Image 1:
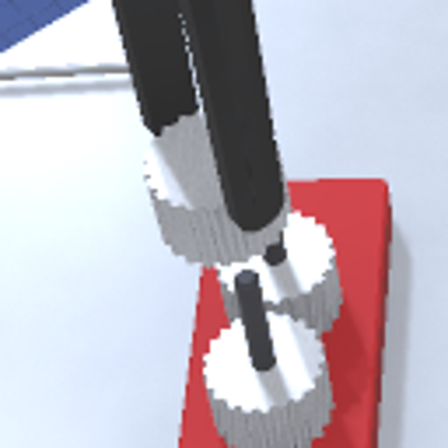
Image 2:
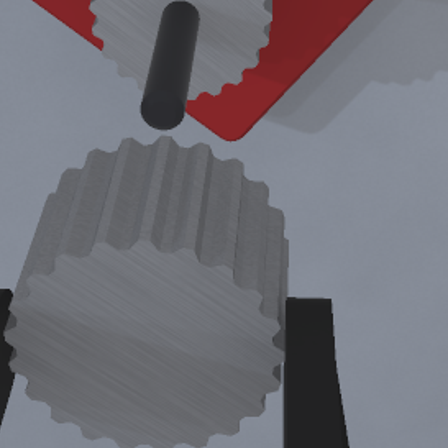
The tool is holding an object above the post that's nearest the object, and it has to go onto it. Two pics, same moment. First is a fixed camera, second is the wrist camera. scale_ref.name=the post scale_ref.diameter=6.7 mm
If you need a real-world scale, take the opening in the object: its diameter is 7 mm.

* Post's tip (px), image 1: (245, 276)
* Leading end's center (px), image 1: (225, 216)
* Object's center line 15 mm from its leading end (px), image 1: (215, 175)
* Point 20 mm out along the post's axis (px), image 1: (234, 225)
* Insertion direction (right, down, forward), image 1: [0.06, 0.70, 0.71]
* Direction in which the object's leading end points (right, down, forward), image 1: [0.09, 0.69, 0.71]
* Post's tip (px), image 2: (161, 114)
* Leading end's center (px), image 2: (164, 242)
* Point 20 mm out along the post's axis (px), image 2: (147, 185)
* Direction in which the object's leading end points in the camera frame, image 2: [0.06, -0.59, 0.80]
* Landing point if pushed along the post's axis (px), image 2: (182, 133)
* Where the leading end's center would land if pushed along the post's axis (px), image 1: (241, 290)
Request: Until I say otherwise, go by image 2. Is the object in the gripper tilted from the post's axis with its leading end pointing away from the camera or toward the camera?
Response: Toward
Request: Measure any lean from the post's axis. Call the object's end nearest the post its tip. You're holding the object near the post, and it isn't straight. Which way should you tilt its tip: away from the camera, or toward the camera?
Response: away
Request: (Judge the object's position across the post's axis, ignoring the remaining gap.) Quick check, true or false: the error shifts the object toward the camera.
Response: False
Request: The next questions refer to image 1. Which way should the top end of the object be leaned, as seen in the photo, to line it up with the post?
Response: Right
